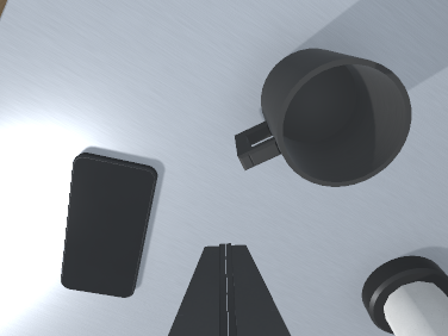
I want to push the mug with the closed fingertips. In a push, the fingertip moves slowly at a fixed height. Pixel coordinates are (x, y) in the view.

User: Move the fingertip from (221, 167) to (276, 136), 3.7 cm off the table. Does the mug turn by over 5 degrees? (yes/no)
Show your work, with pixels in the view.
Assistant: In the view, it goes mostly right.
The center of mass is at (314, 111).
The push's line passes through the center of mass.
Pushing right, through the center of mass, slides it with almost no turn.
Answer: no
